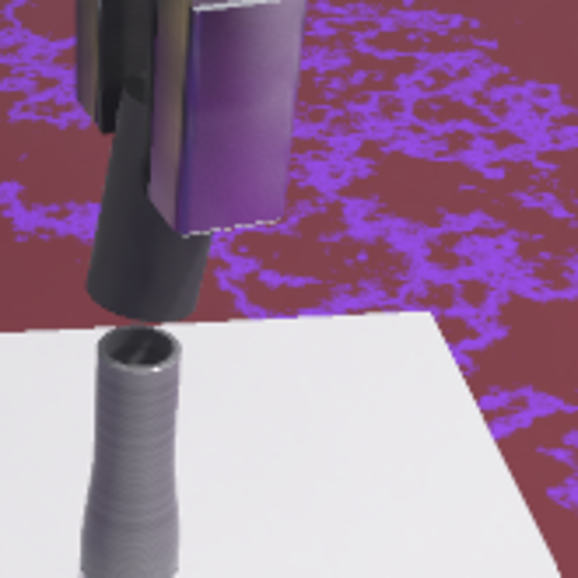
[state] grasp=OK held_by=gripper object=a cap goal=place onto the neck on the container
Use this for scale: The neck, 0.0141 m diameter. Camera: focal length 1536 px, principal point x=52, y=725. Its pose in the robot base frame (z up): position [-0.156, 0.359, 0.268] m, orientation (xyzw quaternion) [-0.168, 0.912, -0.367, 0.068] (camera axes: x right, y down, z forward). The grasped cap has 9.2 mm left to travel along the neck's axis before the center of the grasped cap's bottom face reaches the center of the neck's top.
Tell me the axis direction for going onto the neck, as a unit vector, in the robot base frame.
[0.00, 0.00, -1.00]
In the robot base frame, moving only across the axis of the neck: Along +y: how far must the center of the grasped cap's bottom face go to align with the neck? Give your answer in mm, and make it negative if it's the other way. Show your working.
Move right ≈ 0.1 mm, along [-0.96, -0.30, 0.00]
Move farther from the camera ≈ 0.0 mm, along [0.30, -0.96, 0.00]
y: 0.1 × -0.3 + 0.0 × -0.96 = 0.0 mm
Answer: 0.0
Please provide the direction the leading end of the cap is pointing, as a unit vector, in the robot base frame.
[0.12, 0.13, -0.98]
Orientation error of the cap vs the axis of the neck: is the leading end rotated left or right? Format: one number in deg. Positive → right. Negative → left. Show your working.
Leading end at x=140, y=296
10 mm back along its center line: x=153, y=237
If it were straight, that would be at x=143, y=238
The difference has a component of 10.0 px right
At about 6.47 px/mm, that's 10.0 / 6.47 = 1.5 mm
Its back end leans asin(1.5 / 10) = 9° that way, so its leading end points left
Answer: -9
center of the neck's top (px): x=139, y=346
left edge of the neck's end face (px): x=96, y=345
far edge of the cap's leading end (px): x=141, y=272
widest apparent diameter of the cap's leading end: 112 px
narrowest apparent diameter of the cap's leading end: 49 px
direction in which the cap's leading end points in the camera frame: [-0.16, 0.74, 0.66]
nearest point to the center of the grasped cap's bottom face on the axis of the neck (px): x=141, y=296
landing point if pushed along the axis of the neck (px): x=138, y=346
